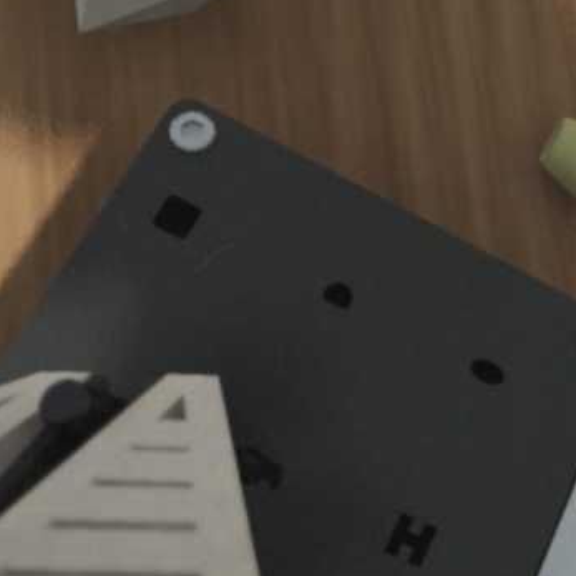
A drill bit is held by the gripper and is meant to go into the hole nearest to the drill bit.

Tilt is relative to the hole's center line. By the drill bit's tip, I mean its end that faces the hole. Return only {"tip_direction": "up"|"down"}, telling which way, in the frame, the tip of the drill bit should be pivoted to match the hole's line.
{"tip_direction": "up"}
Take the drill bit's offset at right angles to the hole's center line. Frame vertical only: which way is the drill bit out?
Toward the bottom
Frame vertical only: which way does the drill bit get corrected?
Toward the top
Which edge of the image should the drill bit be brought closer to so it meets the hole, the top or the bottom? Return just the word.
top
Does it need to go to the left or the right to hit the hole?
left
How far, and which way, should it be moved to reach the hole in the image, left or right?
4.4 mm left
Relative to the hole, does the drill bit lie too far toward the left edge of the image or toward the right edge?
It lies too far toward the right edge.
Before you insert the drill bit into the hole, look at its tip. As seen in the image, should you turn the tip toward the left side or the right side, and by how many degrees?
The left side, 17 degrees
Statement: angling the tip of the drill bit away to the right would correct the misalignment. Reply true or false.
false
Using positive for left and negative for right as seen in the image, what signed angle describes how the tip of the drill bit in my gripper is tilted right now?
-17°
